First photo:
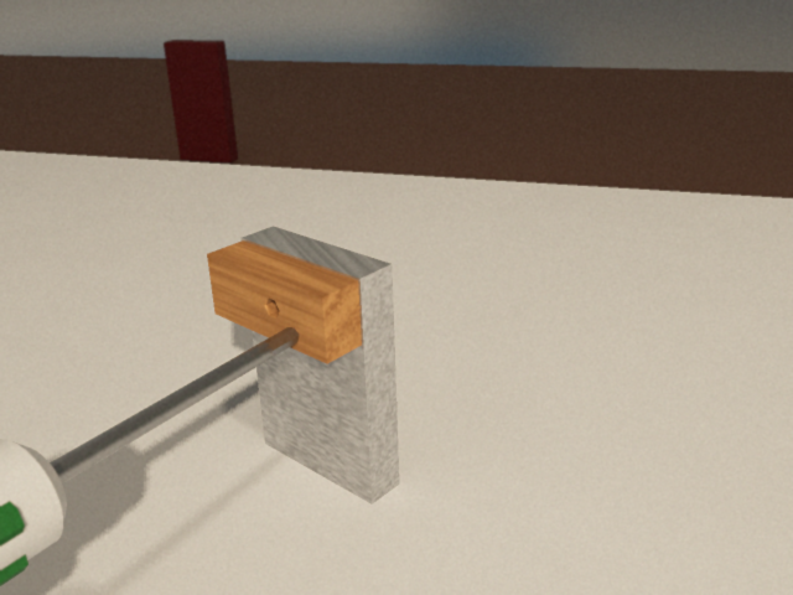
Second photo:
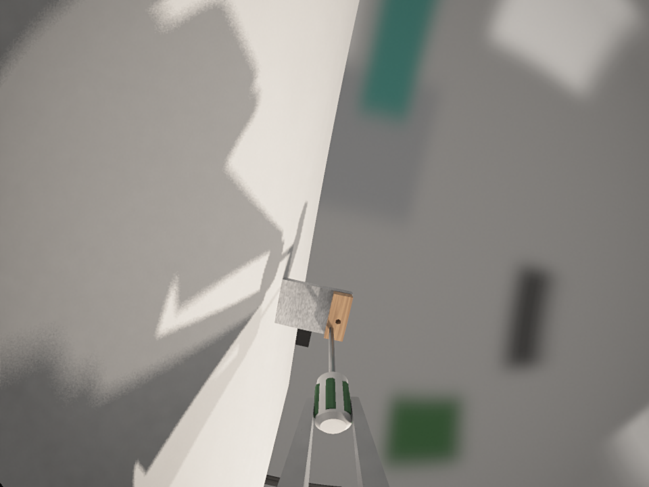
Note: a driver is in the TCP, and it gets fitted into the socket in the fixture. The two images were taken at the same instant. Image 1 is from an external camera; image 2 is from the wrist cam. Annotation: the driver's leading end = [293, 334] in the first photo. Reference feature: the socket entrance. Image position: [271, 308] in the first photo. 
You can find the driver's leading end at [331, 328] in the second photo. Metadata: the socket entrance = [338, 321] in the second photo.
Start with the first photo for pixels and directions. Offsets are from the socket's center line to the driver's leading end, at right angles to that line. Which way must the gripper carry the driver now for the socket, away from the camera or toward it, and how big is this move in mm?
Away from the camera, 4.1 mm.
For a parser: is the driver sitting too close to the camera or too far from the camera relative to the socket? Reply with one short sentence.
It is too close to the camera.
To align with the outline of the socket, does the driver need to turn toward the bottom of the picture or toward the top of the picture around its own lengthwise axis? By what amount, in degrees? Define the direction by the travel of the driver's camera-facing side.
Can't tell exactly from this view: somewhere between 8° down and 37° down. A closer look or another angle would help.
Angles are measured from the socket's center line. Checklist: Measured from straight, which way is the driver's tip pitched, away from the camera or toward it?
The tip is pitched 9° away from the camera.
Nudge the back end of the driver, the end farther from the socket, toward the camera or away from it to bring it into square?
Away from it
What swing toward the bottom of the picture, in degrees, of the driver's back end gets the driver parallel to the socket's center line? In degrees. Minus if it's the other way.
-3
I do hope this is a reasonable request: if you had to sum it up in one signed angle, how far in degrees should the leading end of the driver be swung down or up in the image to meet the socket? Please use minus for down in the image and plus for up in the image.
-3°
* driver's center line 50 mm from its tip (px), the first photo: [128, 431]
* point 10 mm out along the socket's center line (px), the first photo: [239, 323]
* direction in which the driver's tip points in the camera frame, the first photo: [0.53, -0.33, 0.78]
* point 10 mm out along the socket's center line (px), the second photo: [338, 325]
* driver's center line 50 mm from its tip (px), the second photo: [332, 362]
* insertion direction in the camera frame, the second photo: [0.01, 0.00, 1.00]
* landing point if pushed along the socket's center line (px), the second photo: [331, 328]
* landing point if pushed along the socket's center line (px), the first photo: [294, 333]
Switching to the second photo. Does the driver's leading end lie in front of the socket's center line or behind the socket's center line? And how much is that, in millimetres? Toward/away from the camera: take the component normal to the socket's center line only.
behind, 6.3 mm
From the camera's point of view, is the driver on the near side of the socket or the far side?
The far side.
